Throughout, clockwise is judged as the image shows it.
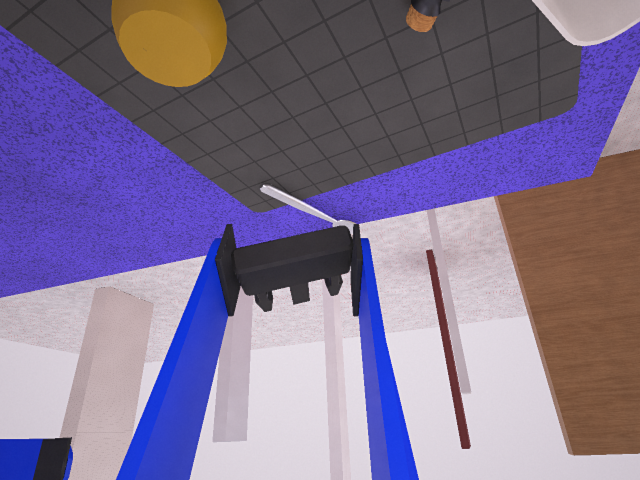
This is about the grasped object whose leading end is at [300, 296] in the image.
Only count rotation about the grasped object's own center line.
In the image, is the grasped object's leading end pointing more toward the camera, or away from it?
Away
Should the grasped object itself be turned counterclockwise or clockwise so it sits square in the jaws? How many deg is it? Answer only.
Clockwise, 14.2°
